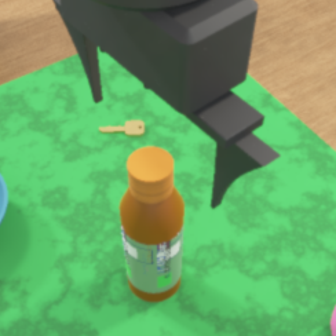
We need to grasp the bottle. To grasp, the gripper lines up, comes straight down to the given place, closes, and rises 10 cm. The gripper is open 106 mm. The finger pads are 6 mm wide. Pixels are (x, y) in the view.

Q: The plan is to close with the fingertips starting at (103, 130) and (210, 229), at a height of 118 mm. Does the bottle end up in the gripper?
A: Yes
